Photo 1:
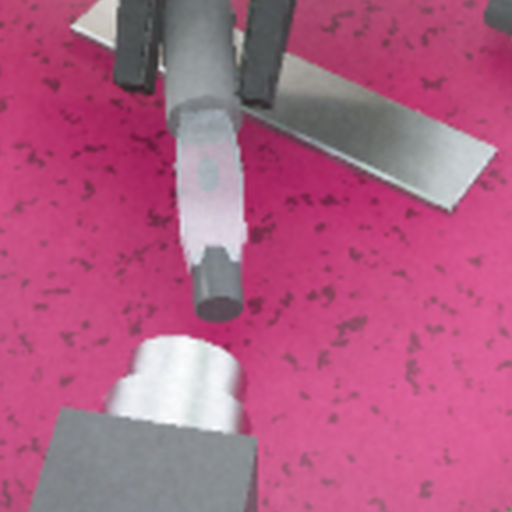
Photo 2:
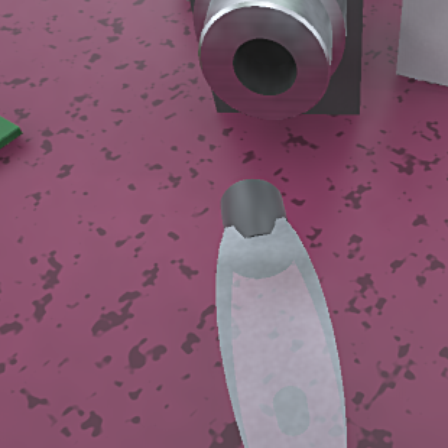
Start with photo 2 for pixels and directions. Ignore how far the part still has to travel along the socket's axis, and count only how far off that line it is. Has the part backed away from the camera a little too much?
Yes

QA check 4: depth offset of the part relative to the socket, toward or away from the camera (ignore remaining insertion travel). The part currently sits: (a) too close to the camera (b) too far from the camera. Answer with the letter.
b

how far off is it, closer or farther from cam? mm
farther, 8 mm

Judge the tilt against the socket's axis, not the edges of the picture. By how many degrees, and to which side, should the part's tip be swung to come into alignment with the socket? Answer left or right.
13 degrees, right

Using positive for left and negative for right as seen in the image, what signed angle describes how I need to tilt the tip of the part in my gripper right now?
-13°

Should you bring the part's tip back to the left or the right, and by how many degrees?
The right, 13°

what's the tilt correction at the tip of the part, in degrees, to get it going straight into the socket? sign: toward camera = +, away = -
+7°

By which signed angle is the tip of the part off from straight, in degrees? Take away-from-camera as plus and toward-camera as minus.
+7°

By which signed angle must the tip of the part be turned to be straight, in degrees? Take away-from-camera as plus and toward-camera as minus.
-7°
